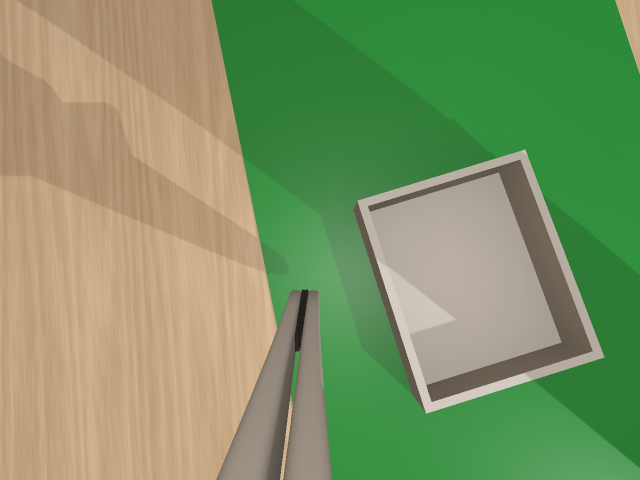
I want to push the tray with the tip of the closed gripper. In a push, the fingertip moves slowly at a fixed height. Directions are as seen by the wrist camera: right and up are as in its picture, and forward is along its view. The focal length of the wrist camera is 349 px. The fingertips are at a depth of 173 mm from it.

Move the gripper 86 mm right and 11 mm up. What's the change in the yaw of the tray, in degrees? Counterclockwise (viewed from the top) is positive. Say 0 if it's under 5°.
0
